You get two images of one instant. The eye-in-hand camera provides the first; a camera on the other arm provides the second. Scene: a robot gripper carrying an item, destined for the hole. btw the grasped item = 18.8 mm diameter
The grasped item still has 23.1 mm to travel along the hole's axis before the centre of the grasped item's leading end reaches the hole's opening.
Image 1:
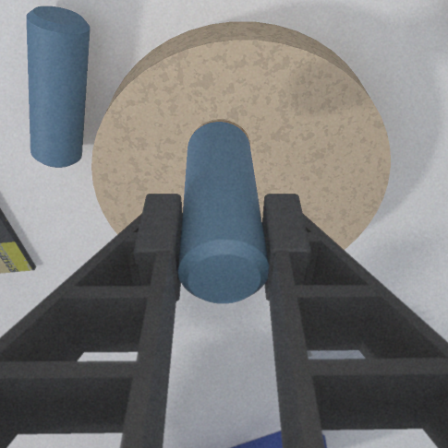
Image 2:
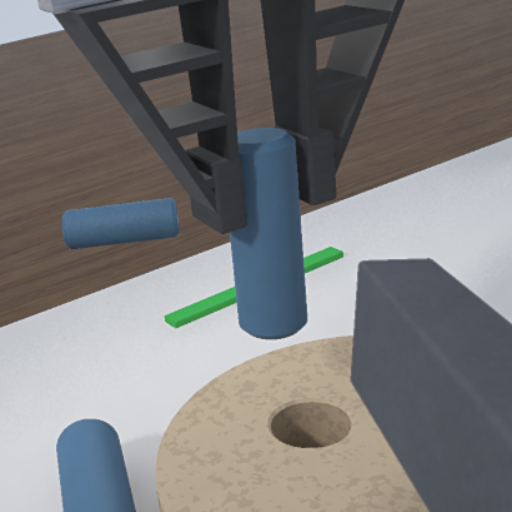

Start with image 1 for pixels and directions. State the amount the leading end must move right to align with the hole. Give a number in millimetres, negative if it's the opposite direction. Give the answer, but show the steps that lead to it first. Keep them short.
Leading end at (218, 147), hole at (221, 147)
Gap along the axis ≈ 23.1 mm
Pushed straight in, it lands at (219, 112)
Its miss has a component of 2.1 px left
Scale that way ≈ 2.82 px/mm
Offset = 2.1 / 2.82 = 0.7 mm
=> +0.7

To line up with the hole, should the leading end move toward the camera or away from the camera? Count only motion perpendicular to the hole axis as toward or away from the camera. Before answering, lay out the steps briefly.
Image 1: leading end at (218, 147), hole at (221, 147)
Image 2: leading end at (273, 327), hole at (310, 422)
Let g be the gap along the axis, d the offset away from image 1's camera, and s the offset to the right in image 1
s ≈ -0.7 mm
In image 1 it looks -0.1 mm out along the axis: 0.52 g + 0.86 d = -0.1
In image 2 it looks 25.6 mm out along the axis: 0.82 g - 0.49 d + 0.29 s = 25.6
Solving: g = 23.1 mm, d = -14.1 mm
=> Away

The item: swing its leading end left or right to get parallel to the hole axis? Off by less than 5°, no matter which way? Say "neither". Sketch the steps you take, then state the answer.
Leading end at (218, 147)
50 mm back along its center line: (223, 265)
If it were straight, that would be at (217, 270)
The difference has a component of 6.5 px right
At about 4.74 px/mm, that's 6.5 / 4.74 = 1.4 mm
Its back end leans asin(1.4 / 50) = 2° that way, so its leading end points left
=> neither

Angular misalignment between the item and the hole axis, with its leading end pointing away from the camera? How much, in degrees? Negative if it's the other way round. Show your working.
If it were straight, the item would be seen about 31° from end-on
It's seen about 30° from end-on
Its back end leans 31 - 30 = 1° toward the camera, so its leading end points away from the camera
=> +1
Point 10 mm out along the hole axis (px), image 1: (221, 162)
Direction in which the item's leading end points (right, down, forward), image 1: [-0.05, -0.63, 0.77]
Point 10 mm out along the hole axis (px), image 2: (307, 390)
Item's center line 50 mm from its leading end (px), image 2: (258, 151)
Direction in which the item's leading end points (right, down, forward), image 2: [0.13, 0.94, 0.33]
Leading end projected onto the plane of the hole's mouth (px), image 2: (280, 399)

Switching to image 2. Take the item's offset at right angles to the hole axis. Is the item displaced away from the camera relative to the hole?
Yes

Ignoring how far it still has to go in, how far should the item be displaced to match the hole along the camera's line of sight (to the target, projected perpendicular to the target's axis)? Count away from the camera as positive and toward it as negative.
-11.8 mm
